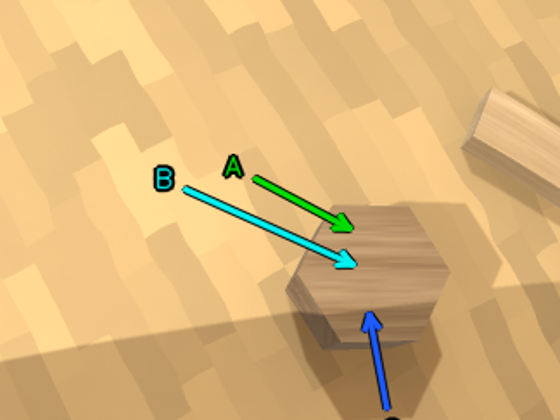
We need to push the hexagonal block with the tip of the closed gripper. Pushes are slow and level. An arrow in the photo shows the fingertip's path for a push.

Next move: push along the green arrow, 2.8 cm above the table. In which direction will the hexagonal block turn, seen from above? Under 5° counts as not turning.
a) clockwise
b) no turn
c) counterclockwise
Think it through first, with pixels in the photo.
The push goes from [255, 178] to [349, 228].
In the photo, it goes mostly right.
The center of mass is at [364, 280]. Projected to the push's height, it's at [372, 274].
The push's line passes above the center of mass.
Pushing right, above the center of mass, turns it clockwise.
Answer: a
